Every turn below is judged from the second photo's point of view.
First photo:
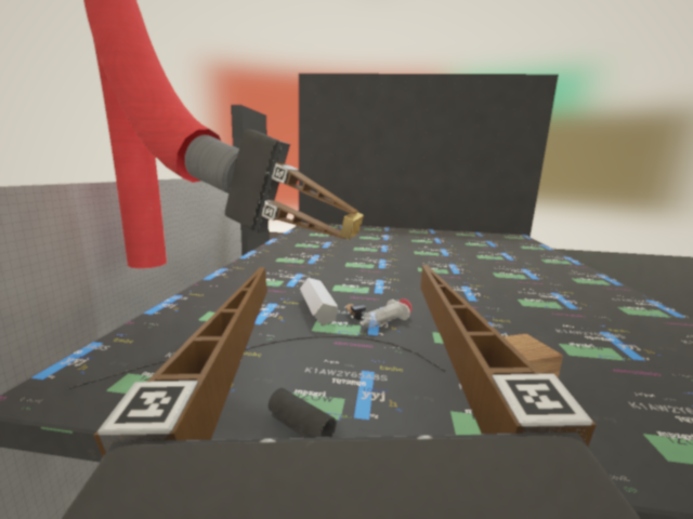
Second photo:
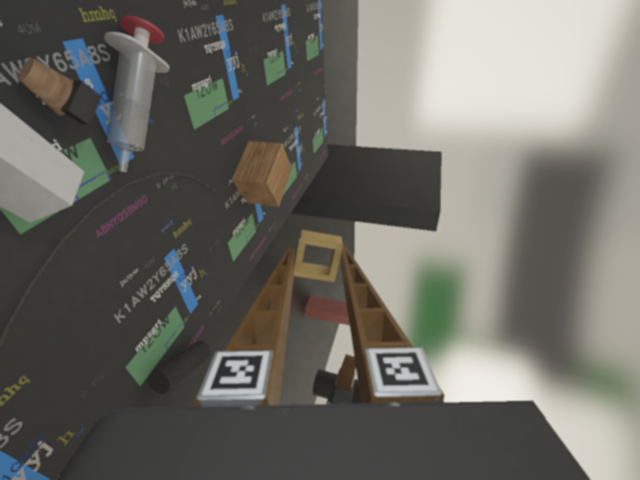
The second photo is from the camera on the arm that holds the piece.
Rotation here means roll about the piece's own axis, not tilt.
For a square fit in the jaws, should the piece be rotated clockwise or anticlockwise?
Anticlockwise

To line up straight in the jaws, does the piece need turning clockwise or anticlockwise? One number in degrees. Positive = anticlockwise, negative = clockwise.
11
